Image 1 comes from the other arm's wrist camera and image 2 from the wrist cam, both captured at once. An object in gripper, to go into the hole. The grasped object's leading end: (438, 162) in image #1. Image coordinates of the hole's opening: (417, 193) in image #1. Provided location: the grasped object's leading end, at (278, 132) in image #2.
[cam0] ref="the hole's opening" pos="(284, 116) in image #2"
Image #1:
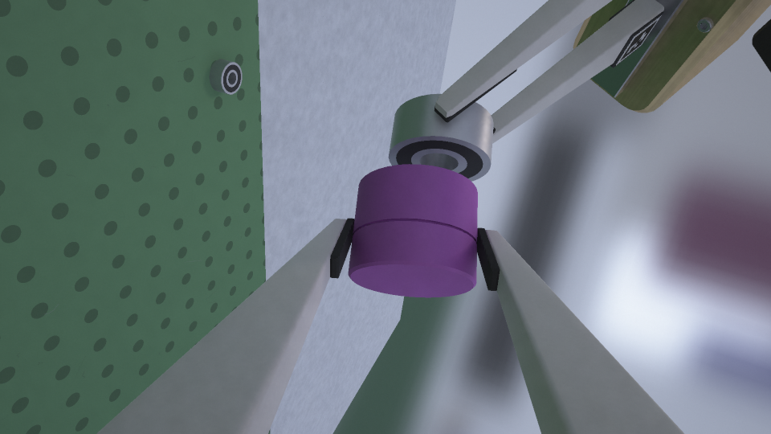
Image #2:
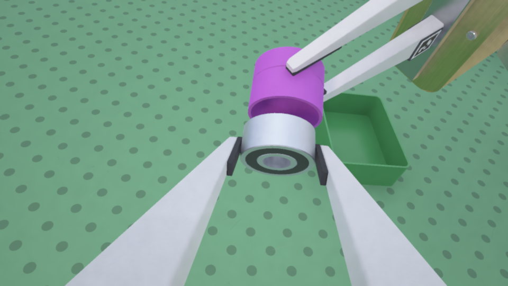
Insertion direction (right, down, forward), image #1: [-0.09, 0.92, -0.38]
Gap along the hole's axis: 0.010 m
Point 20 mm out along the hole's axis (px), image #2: (279, 161)
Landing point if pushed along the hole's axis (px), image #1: (437, 197)
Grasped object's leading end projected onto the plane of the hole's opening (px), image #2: (281, 109)
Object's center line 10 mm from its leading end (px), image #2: (277, 156)
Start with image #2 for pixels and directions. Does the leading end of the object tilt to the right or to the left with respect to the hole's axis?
Left
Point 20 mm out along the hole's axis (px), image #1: (421, 128)
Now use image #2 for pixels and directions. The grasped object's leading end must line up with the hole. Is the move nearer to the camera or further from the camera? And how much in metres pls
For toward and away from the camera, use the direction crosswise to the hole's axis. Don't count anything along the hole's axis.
Further, 0.005 m
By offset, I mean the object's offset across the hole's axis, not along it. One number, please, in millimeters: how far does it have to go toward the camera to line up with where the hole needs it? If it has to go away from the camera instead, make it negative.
-5 mm
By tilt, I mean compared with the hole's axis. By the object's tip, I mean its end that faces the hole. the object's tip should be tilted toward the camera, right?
yes
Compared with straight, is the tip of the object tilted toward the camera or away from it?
The tip is tilted 3° away from the camera.
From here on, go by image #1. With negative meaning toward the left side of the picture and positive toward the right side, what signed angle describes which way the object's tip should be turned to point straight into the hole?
+3°
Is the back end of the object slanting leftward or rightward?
It slants rightward.
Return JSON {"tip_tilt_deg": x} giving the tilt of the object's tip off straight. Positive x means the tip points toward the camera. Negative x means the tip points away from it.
{"tip_tilt_deg": -2}
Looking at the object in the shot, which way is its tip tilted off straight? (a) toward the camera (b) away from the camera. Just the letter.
b
